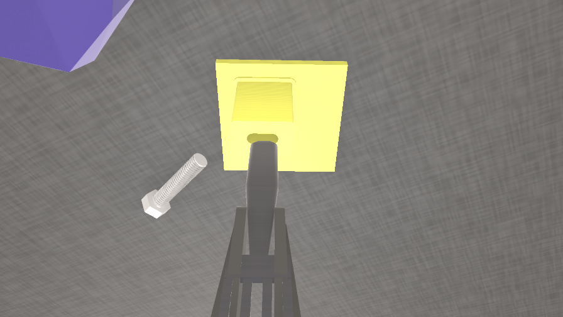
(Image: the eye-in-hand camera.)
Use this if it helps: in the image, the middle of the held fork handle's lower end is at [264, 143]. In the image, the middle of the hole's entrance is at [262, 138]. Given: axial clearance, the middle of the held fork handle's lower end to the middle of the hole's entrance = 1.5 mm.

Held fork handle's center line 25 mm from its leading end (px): [263, 166]
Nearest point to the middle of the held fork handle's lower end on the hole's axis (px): [262, 140]
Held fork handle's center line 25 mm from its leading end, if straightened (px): [262, 178]
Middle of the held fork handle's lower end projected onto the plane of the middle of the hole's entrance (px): [264, 141]
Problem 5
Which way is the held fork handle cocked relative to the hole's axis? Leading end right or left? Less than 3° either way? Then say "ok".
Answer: ok
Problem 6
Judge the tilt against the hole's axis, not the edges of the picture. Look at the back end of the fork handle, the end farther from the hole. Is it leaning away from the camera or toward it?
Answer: Toward it
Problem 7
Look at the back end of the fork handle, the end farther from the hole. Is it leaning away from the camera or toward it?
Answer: Toward it
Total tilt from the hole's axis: 14.0°
